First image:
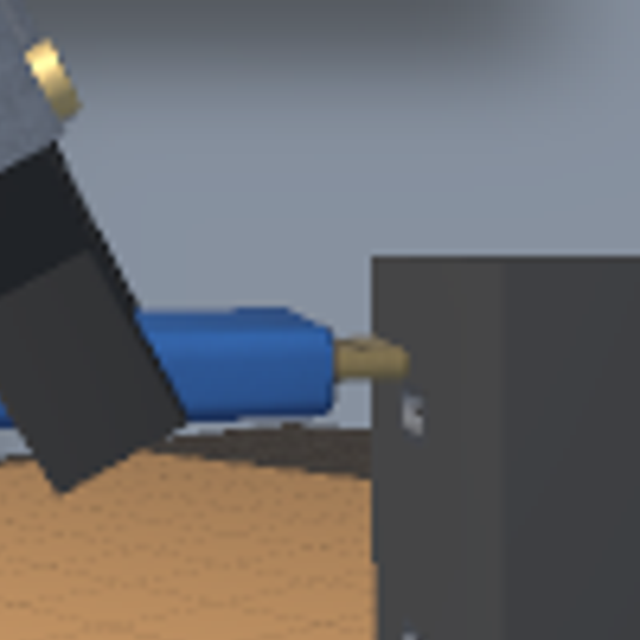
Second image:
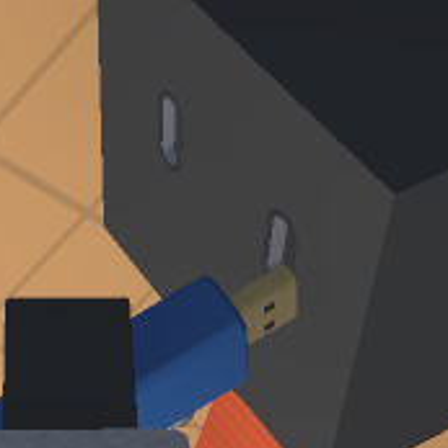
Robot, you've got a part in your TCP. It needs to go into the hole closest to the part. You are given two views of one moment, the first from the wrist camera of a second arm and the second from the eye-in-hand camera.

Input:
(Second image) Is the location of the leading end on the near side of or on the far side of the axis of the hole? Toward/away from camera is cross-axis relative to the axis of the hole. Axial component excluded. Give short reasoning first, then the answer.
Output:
The second image: leading end at [290, 289], hole at [279, 251]
The first image: leading end at [390, 358], hole at [413, 414]
Let g be the gap along the axis, d the offset away from the second image's camera, and s the offset downward in the second image
s ≈ 3.8 mm
In the second image it looks 0.5 mm out along the axis: 0.9 g + 0.44 d - 0.01 s = 0.5
In the first image it looks -4.6 mm across the axis (down is positive): 0.64 d - 0.77 s = -4.6
Solving: g = 1.9 mm, d = -2.6 mm
Answer: near side
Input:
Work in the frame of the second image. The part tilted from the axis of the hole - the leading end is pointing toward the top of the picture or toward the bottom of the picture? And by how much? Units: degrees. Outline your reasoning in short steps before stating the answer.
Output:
Leading end at [290, 289]
10 mm back along its center line: [201, 343]
If it were straight, that would be at [201, 332]
The difference has a component of 10.9 px toward the bottom of the picture
At about 10.64 px/mm, that's 10.9 / 10.64 = 1.0 mm
Its back end leans asin(1.0 / 10) = 6° that way, so its leading end points toward the top of the picture
Answer: up, 6°
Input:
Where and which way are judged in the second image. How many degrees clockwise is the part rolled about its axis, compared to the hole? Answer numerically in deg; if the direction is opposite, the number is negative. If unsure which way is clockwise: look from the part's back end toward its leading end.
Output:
6
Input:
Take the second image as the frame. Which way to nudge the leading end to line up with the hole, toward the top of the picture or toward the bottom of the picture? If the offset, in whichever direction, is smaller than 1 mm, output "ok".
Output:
up
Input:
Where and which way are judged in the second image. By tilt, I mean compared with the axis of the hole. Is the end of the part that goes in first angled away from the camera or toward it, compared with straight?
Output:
toward
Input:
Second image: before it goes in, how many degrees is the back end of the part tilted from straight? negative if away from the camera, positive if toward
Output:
-9°
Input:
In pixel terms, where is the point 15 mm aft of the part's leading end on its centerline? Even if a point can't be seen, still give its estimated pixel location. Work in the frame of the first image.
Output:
[212, 363]
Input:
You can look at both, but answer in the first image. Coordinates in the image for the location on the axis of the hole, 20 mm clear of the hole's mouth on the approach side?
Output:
[167, 419]
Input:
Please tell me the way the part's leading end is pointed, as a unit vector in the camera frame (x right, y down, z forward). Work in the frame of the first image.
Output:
[0.86, -0.03, 0.50]
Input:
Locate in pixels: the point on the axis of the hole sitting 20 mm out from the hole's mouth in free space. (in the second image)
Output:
[100, 334]
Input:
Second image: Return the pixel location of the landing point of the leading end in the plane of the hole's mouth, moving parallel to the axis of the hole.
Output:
[307, 282]
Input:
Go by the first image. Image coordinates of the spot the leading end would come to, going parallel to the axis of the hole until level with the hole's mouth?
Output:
[413, 357]
